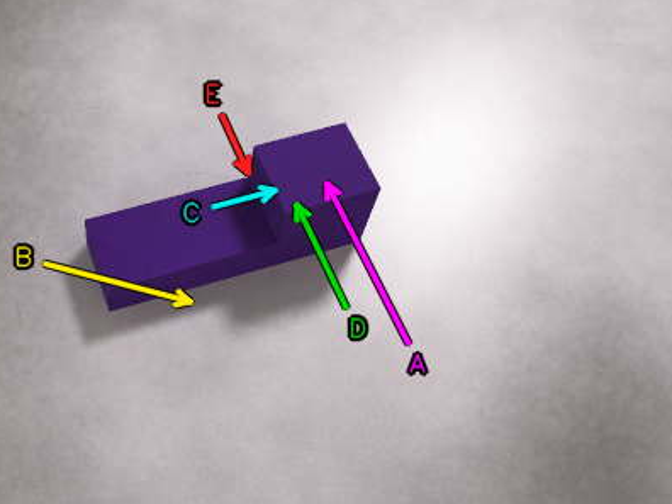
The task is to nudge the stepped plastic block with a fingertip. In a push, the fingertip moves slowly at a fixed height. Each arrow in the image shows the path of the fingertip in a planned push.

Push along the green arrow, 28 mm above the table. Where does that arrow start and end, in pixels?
From (346, 307) to (296, 205)

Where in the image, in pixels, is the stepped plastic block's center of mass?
(250, 217)

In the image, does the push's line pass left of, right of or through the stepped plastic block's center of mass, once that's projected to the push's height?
Right of it

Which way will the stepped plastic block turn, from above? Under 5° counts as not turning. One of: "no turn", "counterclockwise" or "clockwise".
counterclockwise
